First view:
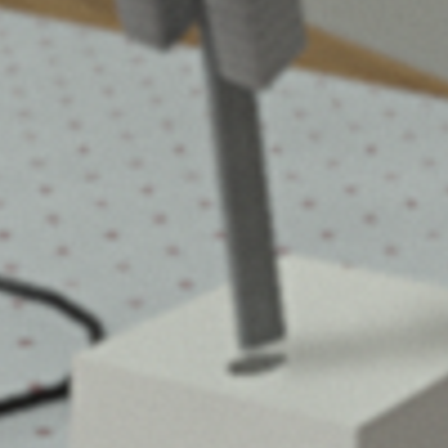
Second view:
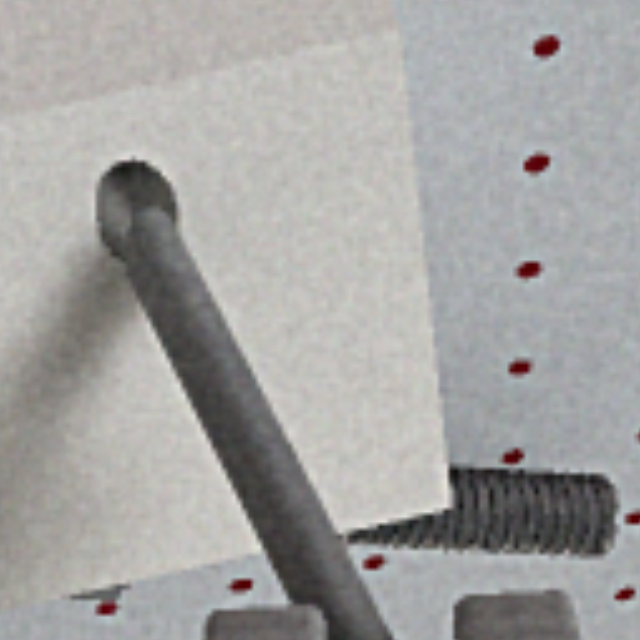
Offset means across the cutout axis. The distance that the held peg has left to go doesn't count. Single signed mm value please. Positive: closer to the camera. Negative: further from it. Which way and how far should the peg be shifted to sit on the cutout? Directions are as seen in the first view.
2
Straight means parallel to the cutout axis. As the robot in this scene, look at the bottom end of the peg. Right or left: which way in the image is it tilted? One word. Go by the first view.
right
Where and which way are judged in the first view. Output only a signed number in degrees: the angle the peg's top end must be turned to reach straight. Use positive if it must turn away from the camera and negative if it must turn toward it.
-6
